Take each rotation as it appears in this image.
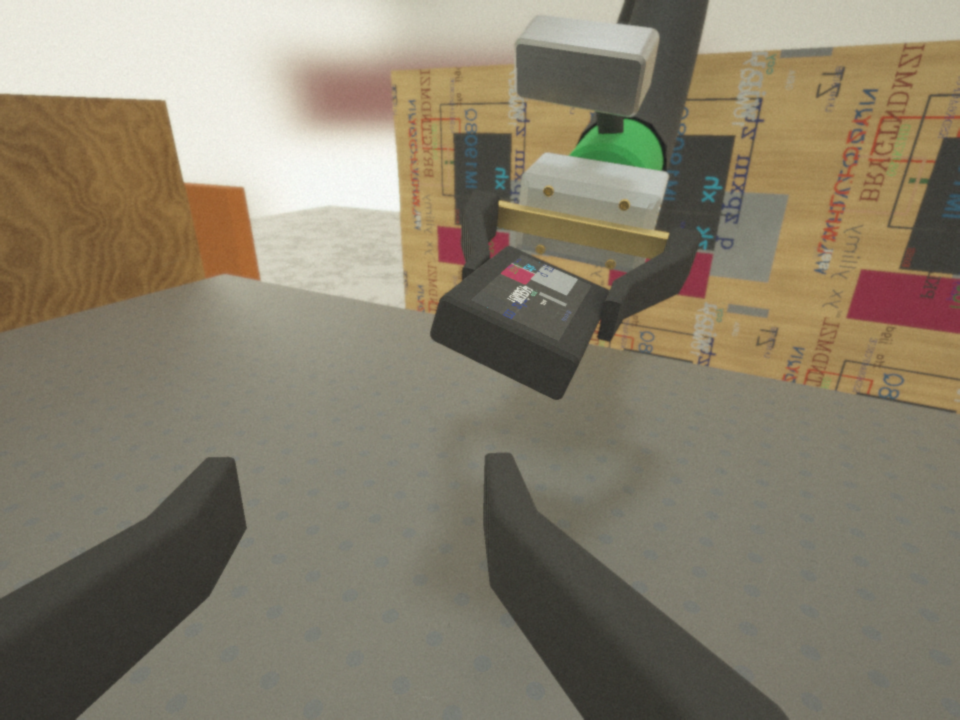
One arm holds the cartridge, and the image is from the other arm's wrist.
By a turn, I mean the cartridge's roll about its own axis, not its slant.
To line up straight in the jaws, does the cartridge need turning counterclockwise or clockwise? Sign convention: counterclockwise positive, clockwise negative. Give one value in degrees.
11.5
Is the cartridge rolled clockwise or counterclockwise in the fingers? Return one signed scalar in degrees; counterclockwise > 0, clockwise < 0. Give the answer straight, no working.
-11.5
